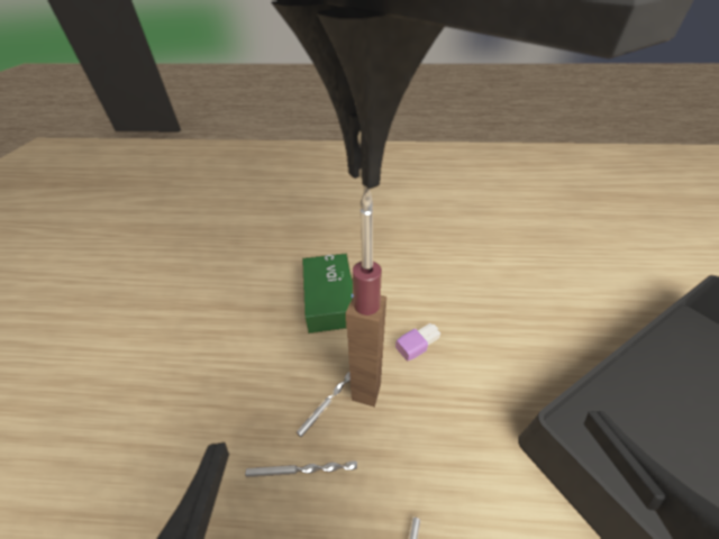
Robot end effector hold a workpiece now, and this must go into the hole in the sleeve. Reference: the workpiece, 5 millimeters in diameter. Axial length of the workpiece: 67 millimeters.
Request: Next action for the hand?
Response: It's lined up and straight, so push it straight in.

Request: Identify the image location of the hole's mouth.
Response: (367, 269)

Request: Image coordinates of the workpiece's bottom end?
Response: (367, 265)

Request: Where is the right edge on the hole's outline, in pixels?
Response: (373, 269)

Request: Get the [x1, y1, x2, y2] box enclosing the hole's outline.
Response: [360, 265, 373, 273]

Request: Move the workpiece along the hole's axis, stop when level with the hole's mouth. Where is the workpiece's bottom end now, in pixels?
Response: (367, 269)
